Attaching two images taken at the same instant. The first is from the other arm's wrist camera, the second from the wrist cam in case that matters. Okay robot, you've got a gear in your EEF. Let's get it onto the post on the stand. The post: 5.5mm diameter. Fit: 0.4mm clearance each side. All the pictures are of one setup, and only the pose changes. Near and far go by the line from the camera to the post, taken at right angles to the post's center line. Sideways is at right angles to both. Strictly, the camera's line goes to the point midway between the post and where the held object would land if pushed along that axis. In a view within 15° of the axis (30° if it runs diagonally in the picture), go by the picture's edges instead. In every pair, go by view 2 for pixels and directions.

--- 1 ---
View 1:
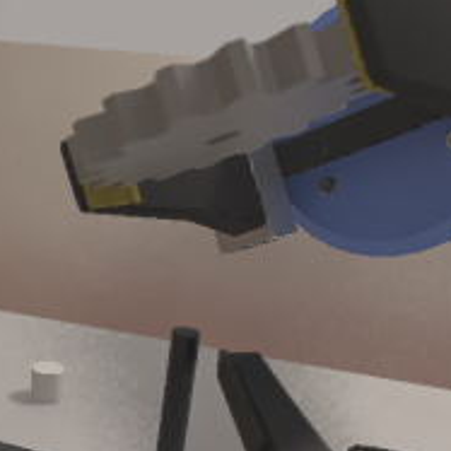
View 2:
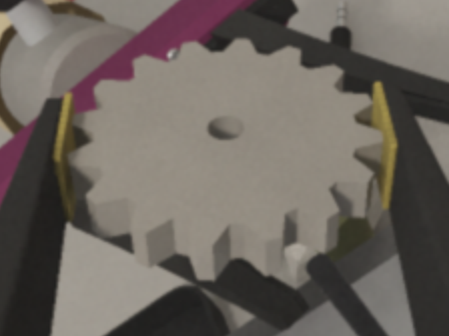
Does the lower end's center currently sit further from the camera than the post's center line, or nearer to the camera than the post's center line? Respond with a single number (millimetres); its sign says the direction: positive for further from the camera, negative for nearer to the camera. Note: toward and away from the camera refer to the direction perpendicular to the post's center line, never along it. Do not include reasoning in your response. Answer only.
-3

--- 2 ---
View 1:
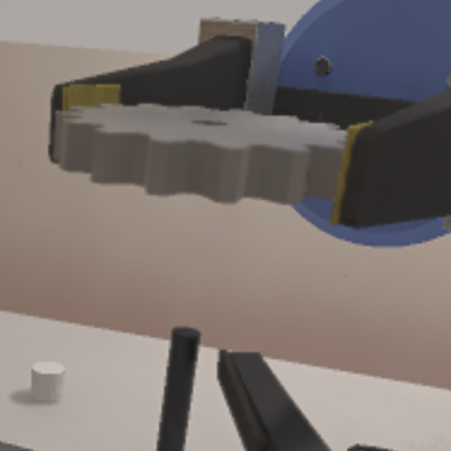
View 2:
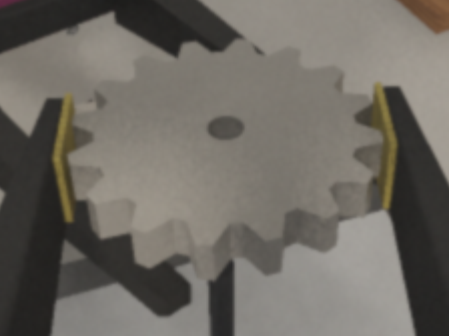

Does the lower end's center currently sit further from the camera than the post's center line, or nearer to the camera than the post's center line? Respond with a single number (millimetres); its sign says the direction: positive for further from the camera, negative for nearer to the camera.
-1
